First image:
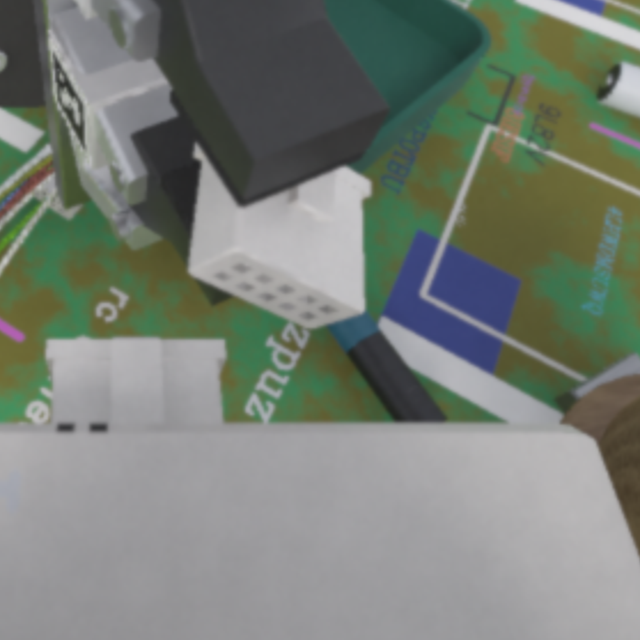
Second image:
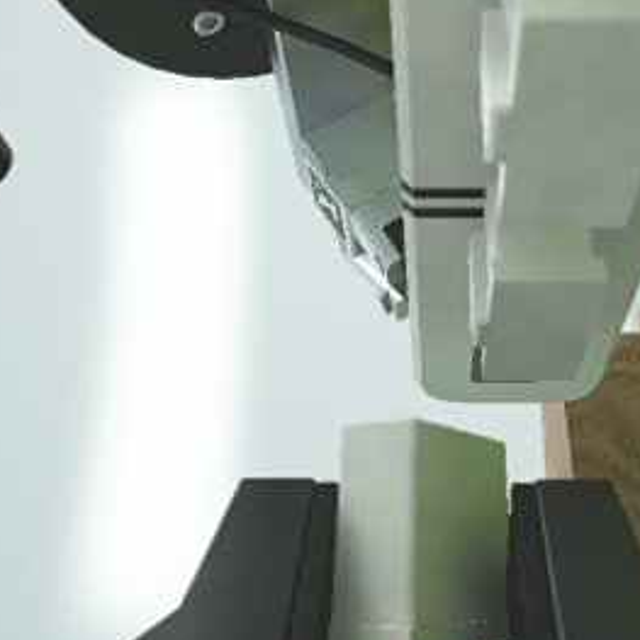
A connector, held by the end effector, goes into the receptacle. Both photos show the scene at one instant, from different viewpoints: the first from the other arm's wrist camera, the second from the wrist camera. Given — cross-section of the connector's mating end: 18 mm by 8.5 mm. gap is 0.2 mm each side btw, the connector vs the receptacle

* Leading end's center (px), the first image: [276, 293]
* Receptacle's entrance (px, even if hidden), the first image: [390, 449]
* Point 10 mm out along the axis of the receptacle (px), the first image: [370, 357]
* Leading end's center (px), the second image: [428, 433]
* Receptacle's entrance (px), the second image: [508, 353]
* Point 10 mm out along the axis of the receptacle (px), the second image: [514, 438]
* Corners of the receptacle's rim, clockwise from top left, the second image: [475, 319], [553, 319], [537, 383], [470, 383]
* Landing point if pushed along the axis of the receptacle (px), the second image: [429, 307]
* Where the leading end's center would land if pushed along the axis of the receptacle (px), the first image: [295, 426]
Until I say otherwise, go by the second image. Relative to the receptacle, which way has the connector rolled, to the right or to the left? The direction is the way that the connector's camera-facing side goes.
Left
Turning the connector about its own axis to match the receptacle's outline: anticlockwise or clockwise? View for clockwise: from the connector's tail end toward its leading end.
Clockwise
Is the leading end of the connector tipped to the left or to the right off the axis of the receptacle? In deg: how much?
1° right
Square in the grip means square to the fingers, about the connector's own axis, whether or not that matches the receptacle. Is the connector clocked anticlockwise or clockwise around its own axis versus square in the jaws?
Anticlockwise
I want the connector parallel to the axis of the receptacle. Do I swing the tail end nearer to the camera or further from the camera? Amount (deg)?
10° nearer
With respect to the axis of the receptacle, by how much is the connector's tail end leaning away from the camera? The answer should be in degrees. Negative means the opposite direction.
10
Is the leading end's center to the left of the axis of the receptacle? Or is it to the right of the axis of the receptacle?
Left
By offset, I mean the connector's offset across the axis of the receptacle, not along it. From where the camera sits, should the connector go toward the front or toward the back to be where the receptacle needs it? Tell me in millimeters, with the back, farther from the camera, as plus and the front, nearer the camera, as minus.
+13 mm
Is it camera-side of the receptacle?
Yes.
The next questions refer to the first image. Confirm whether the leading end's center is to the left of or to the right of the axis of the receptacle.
Left
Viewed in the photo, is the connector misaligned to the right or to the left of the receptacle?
Left
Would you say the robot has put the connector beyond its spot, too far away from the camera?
No
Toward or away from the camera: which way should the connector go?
Away from the camera
